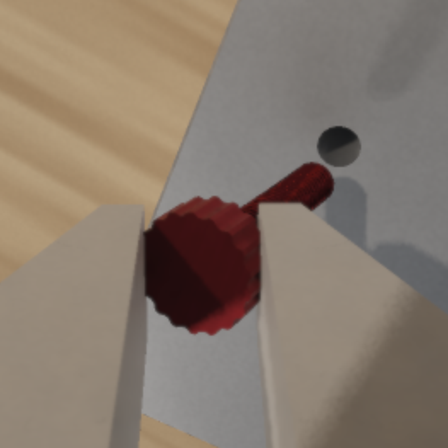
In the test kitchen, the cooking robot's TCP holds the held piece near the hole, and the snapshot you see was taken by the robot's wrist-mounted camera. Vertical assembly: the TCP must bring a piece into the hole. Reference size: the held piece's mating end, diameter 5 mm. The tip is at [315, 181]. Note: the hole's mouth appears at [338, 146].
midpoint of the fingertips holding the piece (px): [201, 267]
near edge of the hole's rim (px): [343, 126]
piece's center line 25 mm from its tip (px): [215, 256]
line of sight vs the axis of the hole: 20.0°
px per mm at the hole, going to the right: 8.2
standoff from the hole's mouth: 9.8 mm
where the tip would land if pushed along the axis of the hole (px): [321, 152]
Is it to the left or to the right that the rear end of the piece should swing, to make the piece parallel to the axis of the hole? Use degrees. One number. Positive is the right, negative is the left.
17.7
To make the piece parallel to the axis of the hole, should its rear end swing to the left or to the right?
right
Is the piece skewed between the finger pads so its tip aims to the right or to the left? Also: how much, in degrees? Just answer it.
right, 28.2°
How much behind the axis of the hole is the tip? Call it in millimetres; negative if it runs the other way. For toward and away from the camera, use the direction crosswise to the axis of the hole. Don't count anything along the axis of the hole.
1.2
